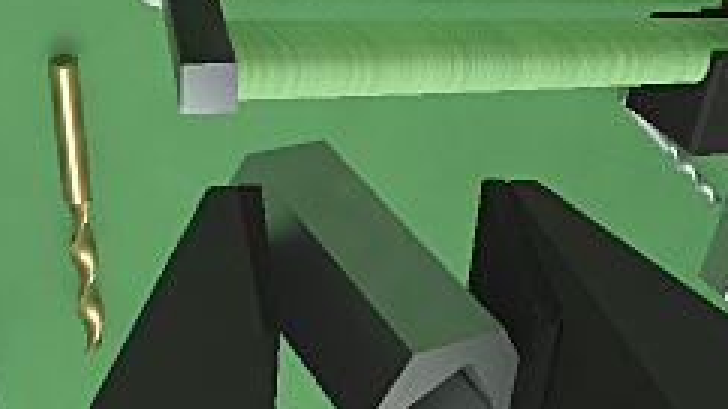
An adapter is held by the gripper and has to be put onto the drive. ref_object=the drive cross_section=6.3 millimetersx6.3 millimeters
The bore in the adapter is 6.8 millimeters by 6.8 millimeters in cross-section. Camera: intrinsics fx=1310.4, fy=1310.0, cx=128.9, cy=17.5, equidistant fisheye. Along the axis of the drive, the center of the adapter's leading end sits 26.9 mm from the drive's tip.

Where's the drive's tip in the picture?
(209, 89)
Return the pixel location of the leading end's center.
(280, 208)
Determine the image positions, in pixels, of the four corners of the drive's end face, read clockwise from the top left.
(181, 64), (238, 62), (236, 112), (181, 114)
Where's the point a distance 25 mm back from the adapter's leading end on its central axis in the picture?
(409, 364)
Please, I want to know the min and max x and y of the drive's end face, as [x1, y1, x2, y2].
[181, 62, 238, 114]
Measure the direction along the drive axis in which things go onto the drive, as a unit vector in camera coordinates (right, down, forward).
[-0.05, -0.41, 0.91]
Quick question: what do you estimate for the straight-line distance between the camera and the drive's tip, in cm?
14.7 cm
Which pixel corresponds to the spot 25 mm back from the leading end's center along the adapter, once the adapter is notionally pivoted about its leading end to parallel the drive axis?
(326, 377)
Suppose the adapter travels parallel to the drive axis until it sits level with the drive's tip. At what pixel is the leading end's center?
(243, 79)
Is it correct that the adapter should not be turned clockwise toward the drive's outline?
No
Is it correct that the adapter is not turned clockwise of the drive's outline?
Yes
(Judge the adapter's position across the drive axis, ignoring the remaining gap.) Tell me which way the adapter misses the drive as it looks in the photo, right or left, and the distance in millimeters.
Right, 4.0 millimeters
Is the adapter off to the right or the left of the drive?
It's off to the right.
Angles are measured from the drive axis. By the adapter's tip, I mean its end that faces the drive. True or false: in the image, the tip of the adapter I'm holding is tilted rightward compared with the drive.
False
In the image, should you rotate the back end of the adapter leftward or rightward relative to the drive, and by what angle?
Leftward, 16°
